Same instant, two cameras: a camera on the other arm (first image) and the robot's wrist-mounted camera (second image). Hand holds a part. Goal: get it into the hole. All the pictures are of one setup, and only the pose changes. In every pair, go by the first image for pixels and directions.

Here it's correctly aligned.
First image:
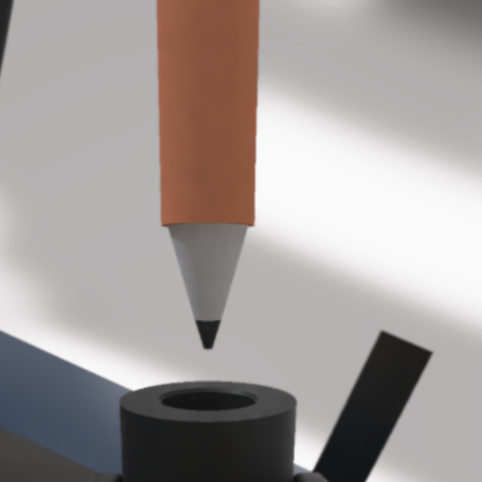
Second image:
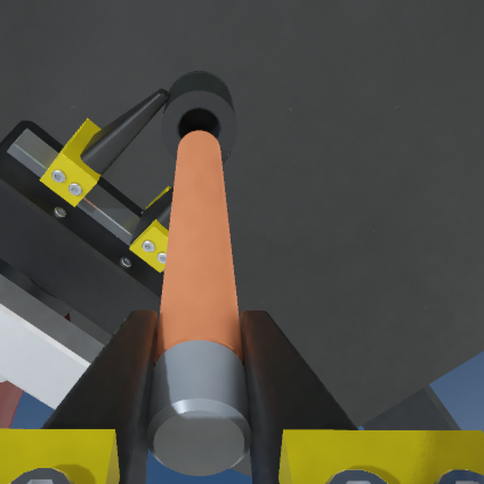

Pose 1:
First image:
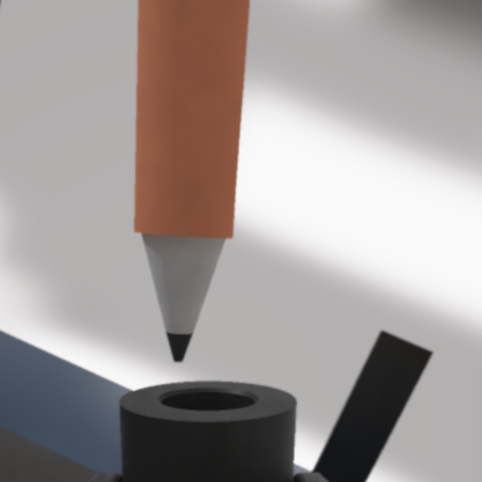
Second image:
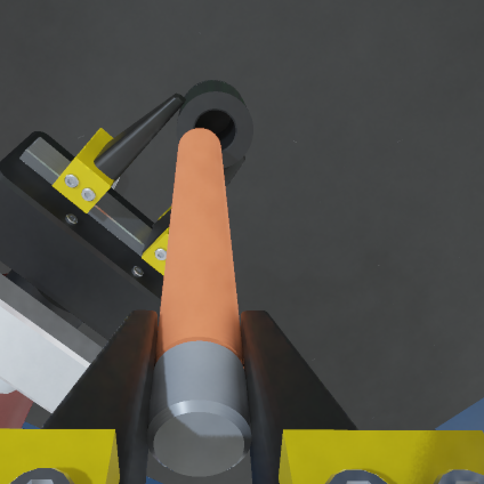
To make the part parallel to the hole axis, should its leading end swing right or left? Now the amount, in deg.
3 deg right

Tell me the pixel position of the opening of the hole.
(208, 398)

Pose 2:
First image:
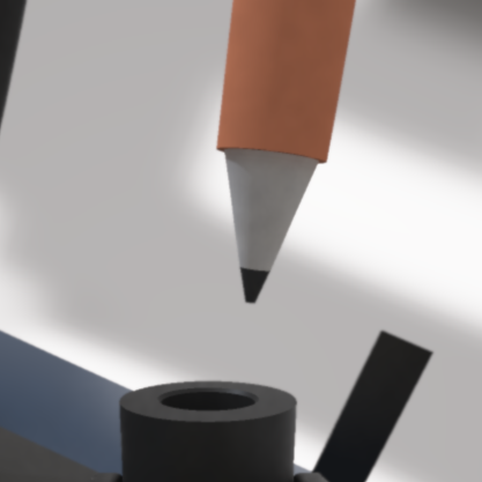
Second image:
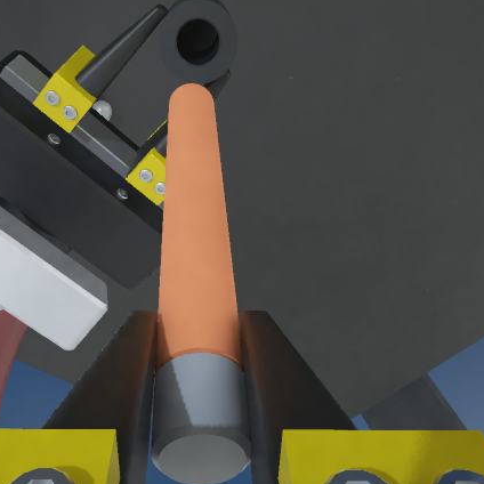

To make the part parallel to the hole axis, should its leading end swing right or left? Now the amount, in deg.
7 deg right

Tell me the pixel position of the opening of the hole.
(208, 398)

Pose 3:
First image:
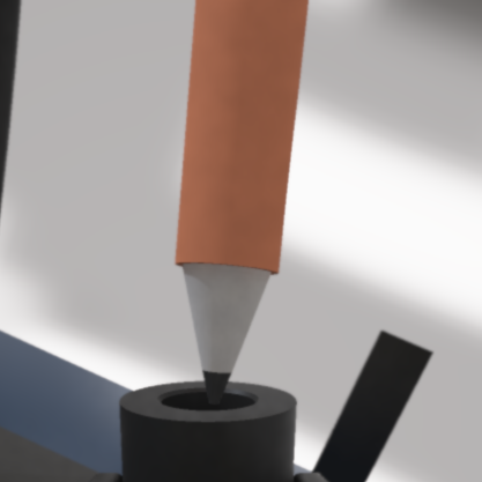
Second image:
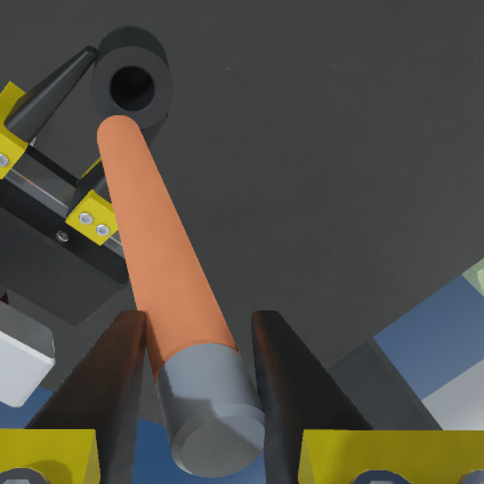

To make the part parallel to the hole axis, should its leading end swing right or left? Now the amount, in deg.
5 deg right

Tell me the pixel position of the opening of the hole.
(208, 398)

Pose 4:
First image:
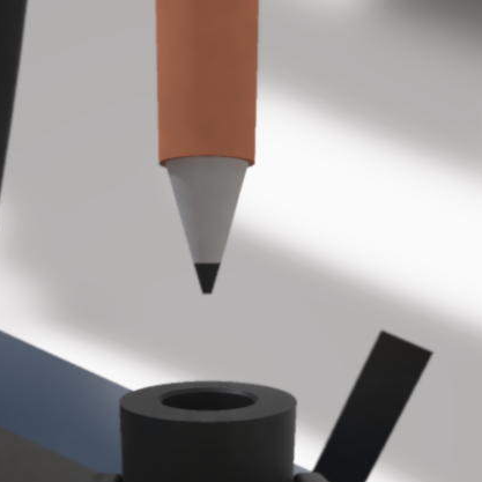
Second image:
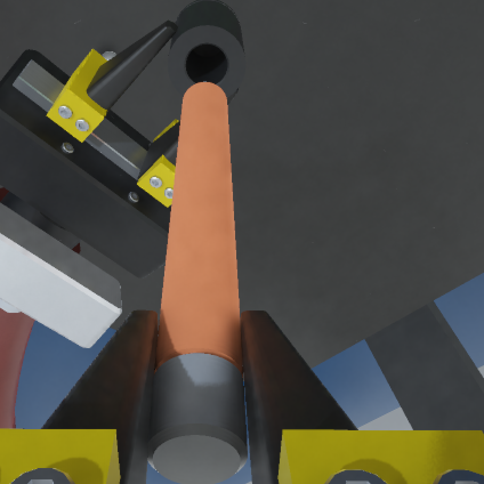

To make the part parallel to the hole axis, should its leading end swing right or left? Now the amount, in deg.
0 deg

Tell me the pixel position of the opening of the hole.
(208, 398)

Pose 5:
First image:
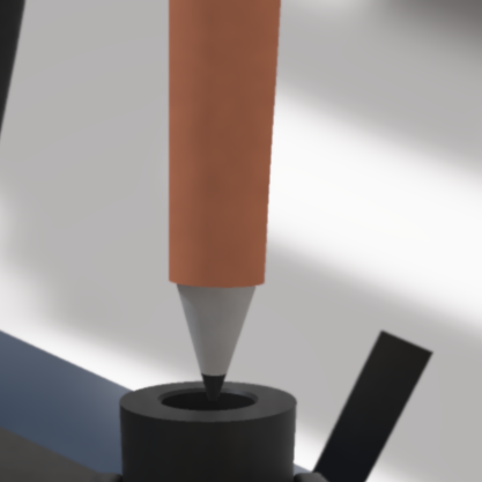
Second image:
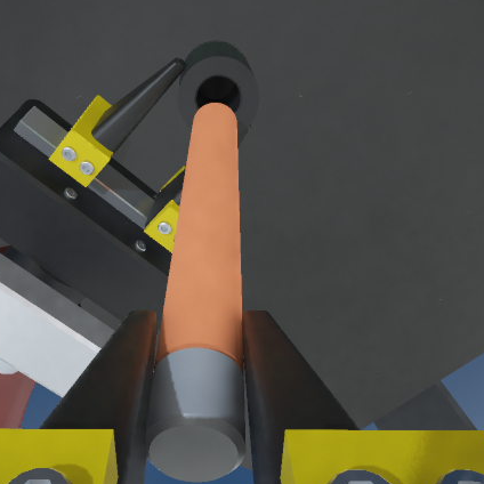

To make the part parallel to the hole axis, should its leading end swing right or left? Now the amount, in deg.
1 deg right

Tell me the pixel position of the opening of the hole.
(208, 398)
